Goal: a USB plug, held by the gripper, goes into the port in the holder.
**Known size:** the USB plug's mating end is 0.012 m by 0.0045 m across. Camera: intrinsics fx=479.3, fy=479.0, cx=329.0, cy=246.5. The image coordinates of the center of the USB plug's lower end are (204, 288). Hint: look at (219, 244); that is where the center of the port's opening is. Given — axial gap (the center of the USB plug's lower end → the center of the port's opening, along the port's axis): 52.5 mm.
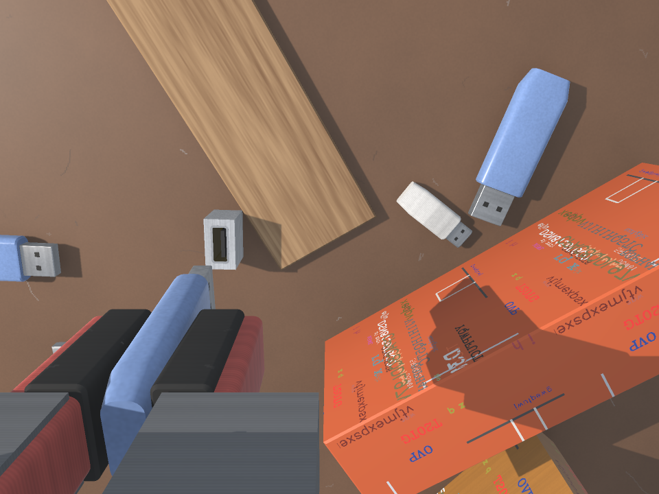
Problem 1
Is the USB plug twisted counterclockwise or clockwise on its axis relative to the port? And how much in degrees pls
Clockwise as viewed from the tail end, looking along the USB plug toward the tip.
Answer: Counterclockwise, 1.8°
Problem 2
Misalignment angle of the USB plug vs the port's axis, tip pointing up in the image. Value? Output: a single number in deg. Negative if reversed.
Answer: 1.9
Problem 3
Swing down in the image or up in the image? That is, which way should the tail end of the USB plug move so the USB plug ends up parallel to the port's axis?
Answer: Up
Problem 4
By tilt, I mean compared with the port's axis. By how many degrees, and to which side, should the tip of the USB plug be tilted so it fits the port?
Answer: 3.0° to the right
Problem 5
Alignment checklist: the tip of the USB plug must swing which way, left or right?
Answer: right
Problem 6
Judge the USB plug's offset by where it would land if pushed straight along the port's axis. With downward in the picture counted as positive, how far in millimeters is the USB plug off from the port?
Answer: -4.1 mm
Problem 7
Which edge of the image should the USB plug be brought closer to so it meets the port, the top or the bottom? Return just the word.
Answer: bottom
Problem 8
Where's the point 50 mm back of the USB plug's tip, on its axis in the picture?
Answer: (135, 426)
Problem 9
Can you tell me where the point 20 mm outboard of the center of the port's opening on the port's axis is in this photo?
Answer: (205, 262)
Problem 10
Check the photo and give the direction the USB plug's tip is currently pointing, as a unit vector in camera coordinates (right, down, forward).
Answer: [-0.05, -0.31, 0.95]
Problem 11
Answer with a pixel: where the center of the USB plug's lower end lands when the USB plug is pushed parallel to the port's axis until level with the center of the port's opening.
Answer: (242, 233)
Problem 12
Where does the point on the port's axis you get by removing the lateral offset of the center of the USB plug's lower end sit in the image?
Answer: (172, 304)
